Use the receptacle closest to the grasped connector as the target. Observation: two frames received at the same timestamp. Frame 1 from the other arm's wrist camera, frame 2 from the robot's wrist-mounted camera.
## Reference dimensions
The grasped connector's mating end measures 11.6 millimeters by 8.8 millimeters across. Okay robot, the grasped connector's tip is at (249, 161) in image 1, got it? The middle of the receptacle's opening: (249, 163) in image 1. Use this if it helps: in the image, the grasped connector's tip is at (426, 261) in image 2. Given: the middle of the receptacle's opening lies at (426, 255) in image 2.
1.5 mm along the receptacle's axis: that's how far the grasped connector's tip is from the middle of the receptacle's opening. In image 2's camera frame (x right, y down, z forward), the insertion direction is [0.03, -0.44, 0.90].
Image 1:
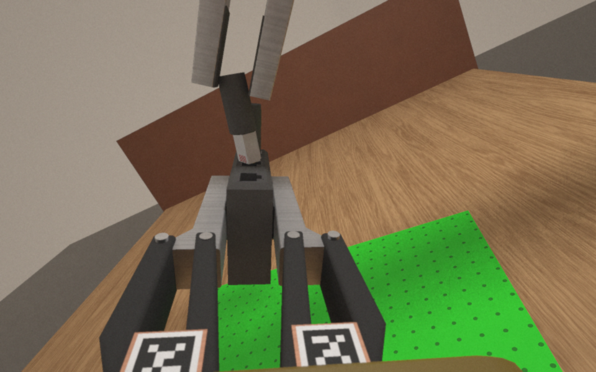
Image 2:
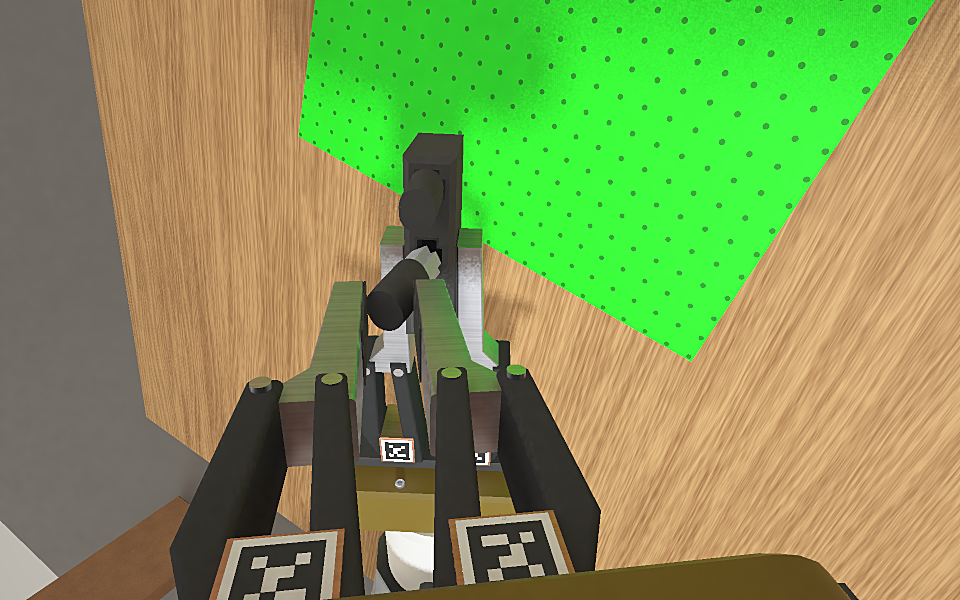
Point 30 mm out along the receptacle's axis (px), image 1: (249, 103)
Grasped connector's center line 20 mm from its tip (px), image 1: (241, 122)
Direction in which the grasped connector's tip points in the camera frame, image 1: [0.16, 0.93, 0.34]
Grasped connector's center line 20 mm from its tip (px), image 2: (408, 282)
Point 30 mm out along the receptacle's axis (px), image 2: (416, 287)
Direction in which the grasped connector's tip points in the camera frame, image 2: [0.24, -0.44, 0.87]
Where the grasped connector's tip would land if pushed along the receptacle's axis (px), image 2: (426, 260)
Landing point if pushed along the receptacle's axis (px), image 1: (249, 163)

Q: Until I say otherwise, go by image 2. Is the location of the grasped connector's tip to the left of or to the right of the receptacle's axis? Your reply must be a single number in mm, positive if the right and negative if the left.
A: +0.6

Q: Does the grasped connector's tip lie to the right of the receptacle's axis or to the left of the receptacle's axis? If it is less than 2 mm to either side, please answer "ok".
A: ok

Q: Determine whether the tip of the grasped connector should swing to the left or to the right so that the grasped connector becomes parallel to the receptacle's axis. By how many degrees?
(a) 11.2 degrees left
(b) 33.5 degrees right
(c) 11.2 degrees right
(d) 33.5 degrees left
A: a

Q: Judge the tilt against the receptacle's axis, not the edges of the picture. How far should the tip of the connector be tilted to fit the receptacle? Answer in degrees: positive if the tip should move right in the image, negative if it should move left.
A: -11.2°

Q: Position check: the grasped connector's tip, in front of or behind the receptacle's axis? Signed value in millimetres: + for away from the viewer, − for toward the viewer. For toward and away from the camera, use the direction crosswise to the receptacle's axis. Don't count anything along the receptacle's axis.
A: +1.9

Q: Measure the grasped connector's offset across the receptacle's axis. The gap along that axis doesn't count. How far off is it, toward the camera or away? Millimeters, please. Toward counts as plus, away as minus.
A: -1.9 mm

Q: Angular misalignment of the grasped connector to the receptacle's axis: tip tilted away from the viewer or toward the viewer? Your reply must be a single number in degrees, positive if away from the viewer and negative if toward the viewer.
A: -4.2

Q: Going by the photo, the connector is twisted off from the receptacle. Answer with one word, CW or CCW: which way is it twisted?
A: CCW

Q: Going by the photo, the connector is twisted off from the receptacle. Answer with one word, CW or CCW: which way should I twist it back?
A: CW
